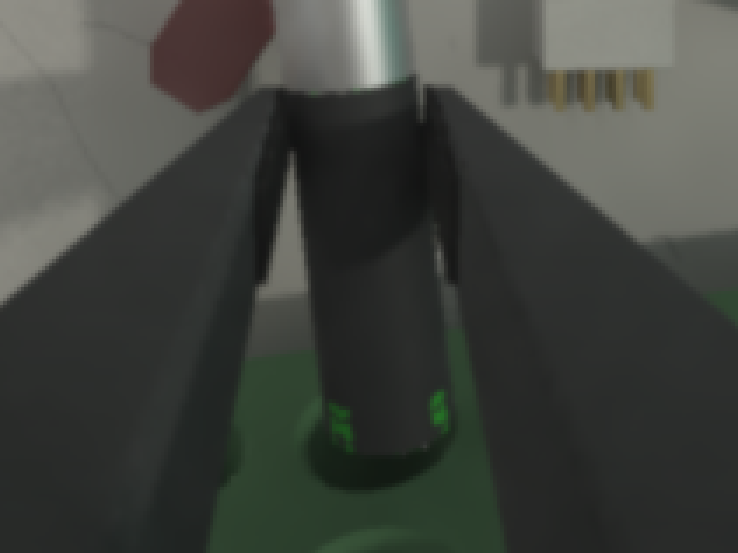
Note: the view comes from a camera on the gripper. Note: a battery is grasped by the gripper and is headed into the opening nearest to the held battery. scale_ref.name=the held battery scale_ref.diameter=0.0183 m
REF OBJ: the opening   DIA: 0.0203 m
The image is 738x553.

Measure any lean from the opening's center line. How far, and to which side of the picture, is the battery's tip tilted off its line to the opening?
4° to the left
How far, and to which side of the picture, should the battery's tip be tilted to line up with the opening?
4° to the right
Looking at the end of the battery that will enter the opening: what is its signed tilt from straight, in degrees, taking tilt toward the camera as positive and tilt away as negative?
5°
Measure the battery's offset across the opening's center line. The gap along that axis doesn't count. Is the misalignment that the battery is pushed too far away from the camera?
No
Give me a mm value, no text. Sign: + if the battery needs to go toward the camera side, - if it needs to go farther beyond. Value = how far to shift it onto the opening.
-2.1
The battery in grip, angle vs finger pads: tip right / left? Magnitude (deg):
7 degrees right
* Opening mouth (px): (375, 425)
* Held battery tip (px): (389, 415)
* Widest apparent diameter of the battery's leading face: 131 px
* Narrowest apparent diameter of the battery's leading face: 77 px
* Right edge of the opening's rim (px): (444, 409)
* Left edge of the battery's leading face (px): (324, 426)
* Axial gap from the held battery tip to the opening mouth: 2.6 mm
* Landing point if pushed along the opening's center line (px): (392, 432)
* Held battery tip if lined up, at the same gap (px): (372, 409)
